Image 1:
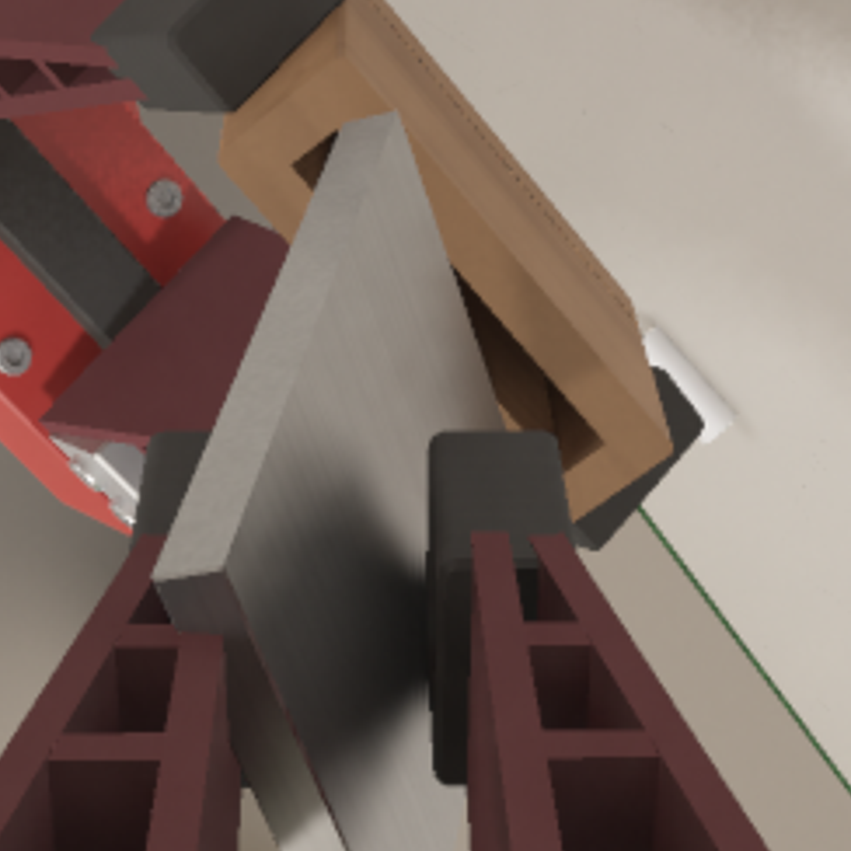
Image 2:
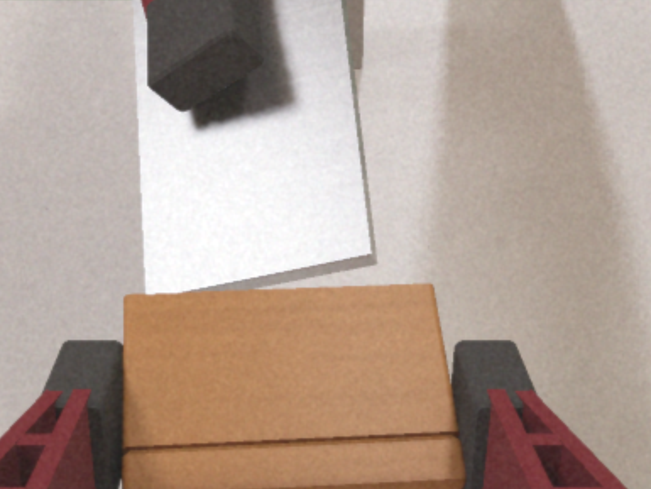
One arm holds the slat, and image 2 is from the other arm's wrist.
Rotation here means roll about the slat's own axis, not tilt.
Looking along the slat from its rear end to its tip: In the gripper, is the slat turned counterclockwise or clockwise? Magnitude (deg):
counterclockwise, 19 degrees
